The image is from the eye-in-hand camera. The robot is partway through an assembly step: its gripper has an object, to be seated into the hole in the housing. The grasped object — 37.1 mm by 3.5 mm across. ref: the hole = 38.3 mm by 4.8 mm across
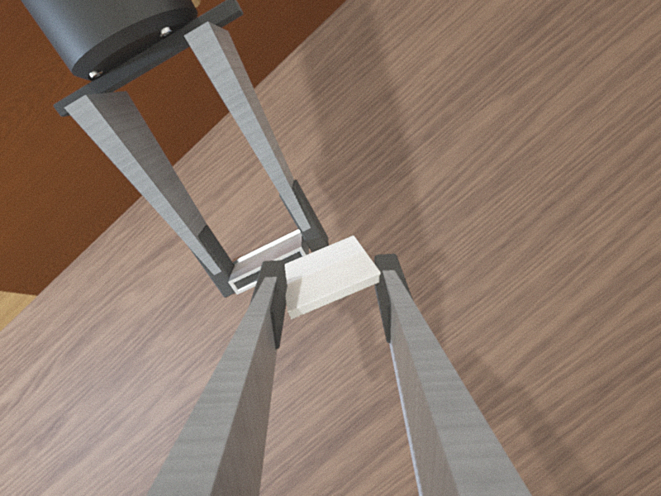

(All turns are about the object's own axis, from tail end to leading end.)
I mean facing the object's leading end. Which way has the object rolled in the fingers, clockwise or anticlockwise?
clockwise

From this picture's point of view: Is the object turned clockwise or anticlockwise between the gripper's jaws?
anticlockwise
